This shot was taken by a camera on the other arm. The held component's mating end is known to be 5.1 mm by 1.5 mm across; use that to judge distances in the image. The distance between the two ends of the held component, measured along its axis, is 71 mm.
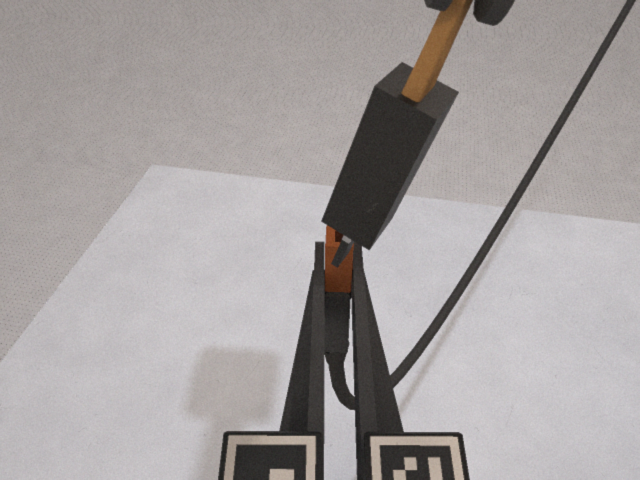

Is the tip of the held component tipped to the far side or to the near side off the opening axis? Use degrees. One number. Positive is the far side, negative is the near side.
13
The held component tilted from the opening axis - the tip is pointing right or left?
Left
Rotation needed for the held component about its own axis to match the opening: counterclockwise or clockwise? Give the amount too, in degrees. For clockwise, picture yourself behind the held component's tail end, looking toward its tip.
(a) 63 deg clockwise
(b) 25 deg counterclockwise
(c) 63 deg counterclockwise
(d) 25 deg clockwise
b
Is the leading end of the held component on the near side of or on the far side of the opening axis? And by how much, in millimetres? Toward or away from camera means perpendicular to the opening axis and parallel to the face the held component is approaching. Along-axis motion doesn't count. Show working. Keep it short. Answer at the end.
Tip at (339, 259), opening at (339, 234)
Gap along the axis ≈ 2.3 mm
Pushed straight in, it lands at (339, 268)
Its miss has a component of 33.2 px to the near side
Scale that way ≈ 2.63 px/mm
Offset = 33.2 / 2.63 = 12.6 mm
Answer: 12.6 mm to the near side
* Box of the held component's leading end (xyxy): [330, 249, 348, 268]
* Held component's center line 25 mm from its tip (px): (383, 164)
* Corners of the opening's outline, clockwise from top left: (335, 228), (343, 228), (343, 241), (334, 241)
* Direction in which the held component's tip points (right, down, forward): [-0.27, 0.66, 0.70]
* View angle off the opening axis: 58 deg
